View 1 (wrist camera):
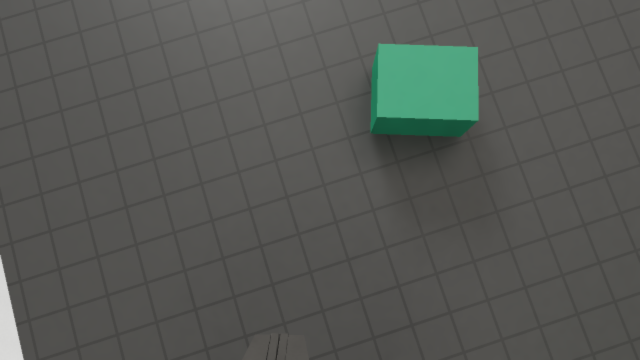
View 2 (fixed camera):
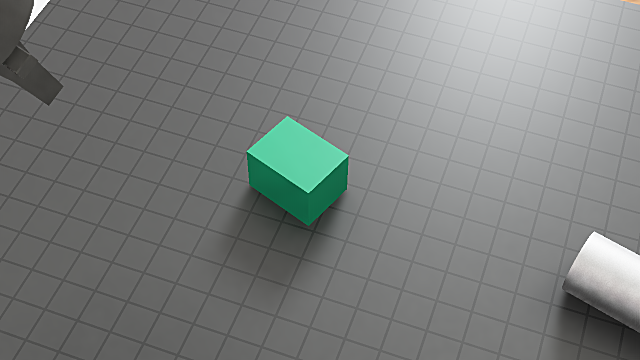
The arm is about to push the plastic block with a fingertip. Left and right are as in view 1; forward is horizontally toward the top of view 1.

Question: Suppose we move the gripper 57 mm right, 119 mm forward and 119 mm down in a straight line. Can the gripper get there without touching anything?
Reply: No.
